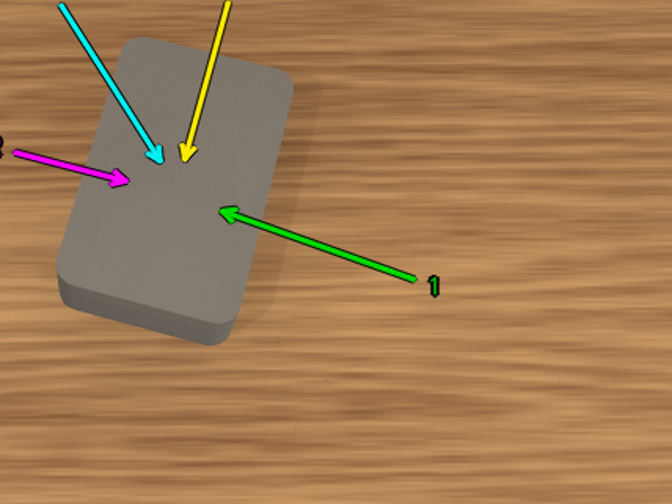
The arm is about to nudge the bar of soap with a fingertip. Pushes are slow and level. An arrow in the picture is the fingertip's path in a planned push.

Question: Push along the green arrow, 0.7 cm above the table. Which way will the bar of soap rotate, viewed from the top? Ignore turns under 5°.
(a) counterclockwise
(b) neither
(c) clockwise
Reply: b
